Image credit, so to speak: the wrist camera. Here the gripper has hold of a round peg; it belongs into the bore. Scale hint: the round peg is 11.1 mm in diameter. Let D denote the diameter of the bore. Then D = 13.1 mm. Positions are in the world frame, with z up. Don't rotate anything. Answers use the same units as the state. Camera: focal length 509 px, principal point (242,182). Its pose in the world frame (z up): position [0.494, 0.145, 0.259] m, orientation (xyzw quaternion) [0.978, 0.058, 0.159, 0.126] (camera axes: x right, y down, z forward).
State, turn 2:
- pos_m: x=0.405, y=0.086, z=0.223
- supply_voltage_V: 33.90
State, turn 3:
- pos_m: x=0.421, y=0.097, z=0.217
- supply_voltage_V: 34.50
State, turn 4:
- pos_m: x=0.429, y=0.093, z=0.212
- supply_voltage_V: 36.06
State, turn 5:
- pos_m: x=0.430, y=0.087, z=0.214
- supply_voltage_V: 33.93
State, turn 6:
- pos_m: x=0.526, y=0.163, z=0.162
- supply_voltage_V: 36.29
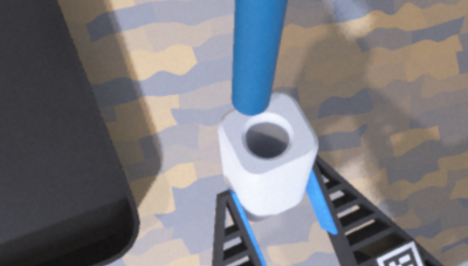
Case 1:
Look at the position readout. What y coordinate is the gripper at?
0.163 m
